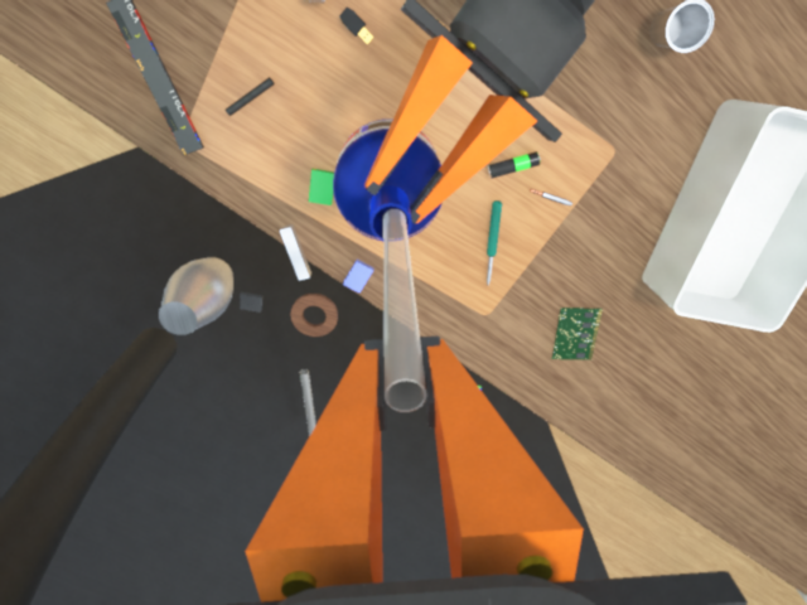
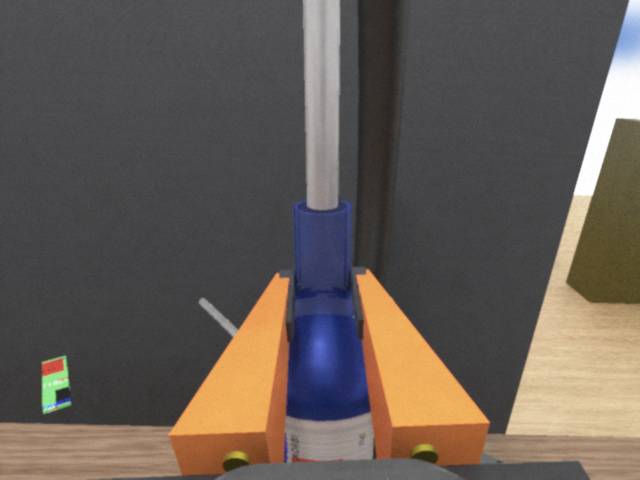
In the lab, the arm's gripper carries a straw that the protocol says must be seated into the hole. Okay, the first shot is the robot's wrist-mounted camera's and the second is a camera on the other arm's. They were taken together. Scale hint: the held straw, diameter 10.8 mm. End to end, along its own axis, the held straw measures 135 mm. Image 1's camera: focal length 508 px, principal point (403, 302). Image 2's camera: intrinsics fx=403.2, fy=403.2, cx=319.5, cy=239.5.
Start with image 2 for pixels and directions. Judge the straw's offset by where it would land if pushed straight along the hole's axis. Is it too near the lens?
Yes
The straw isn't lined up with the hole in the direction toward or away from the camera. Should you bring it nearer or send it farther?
Farther
